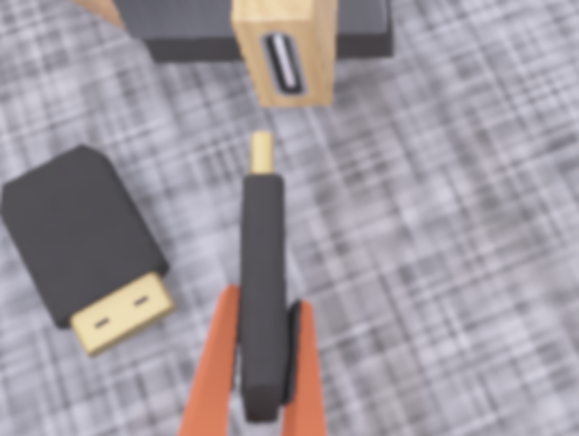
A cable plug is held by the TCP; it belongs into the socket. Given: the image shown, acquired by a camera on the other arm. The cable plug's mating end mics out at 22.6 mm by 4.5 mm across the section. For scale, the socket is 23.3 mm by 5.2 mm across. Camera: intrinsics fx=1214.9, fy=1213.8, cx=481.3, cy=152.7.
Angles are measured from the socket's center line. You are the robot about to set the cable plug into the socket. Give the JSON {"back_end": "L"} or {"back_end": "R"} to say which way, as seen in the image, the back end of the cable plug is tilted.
{"back_end": "R"}
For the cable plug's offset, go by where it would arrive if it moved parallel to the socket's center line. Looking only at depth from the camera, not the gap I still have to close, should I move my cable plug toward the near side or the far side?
Toward the near side.
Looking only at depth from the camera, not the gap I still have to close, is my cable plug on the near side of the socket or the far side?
It's on the far side.
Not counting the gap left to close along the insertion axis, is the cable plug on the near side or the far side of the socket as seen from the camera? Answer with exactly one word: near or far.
far
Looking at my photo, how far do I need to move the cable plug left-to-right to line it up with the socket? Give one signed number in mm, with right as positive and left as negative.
+3.4 mm
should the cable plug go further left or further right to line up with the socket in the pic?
further right
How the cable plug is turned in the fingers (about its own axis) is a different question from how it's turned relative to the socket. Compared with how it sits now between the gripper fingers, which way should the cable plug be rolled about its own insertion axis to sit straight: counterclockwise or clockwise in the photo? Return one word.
clockwise
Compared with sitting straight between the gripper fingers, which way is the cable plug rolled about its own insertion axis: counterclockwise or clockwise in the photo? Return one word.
counterclockwise
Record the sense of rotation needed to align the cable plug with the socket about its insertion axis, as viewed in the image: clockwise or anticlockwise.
anticlockwise
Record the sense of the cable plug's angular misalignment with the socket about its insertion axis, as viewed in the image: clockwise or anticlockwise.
clockwise
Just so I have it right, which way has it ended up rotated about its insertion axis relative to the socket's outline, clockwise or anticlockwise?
Clockwise
